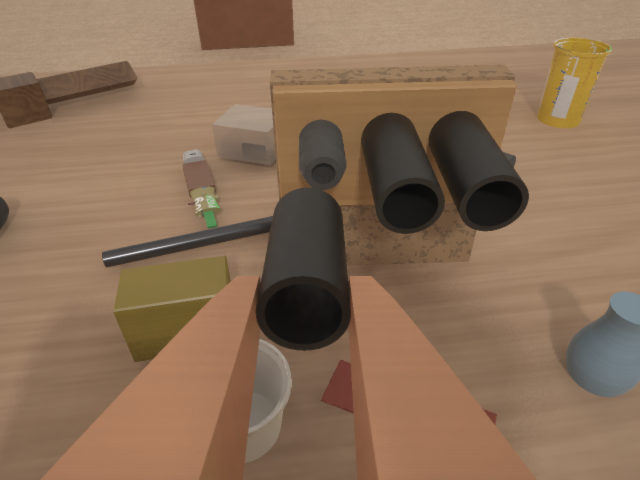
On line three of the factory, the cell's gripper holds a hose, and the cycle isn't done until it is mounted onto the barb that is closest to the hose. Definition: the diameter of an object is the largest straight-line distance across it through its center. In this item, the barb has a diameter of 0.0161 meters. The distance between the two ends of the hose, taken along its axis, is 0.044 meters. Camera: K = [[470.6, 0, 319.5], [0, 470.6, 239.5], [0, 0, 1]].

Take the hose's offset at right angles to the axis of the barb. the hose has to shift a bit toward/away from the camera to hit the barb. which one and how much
toward, 1.3 mm
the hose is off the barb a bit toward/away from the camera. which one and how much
away, 1.3 mm
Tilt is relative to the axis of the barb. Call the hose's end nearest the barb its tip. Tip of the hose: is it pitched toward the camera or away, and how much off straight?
Away, 9°
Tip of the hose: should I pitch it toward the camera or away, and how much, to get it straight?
Toward, 9°
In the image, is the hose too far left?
Yes
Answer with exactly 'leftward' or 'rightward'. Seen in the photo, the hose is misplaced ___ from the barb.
leftward
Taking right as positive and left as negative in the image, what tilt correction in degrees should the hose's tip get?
-2°
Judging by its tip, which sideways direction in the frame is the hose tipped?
Right
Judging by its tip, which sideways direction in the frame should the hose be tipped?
Left
